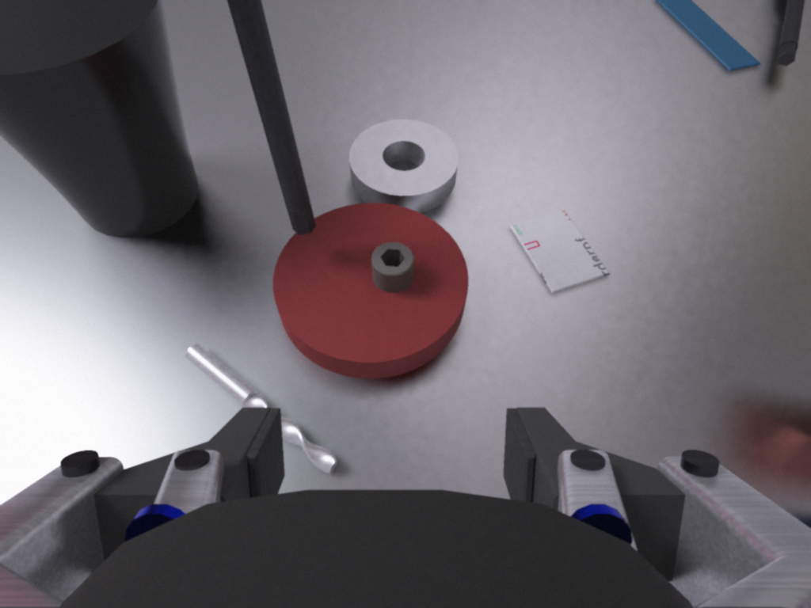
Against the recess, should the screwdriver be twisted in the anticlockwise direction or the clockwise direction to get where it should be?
clockwise
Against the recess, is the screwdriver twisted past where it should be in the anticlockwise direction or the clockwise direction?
anticlockwise
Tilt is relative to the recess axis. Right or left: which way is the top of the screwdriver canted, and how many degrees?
Left, 4 degrees
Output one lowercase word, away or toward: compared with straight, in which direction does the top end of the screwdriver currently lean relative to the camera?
away
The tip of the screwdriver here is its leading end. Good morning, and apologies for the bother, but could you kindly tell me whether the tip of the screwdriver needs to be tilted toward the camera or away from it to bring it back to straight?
Away
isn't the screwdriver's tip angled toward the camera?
yes
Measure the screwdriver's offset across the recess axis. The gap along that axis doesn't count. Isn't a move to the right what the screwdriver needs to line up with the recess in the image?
Yes
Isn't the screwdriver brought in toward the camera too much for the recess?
No
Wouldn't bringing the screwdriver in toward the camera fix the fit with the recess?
Yes
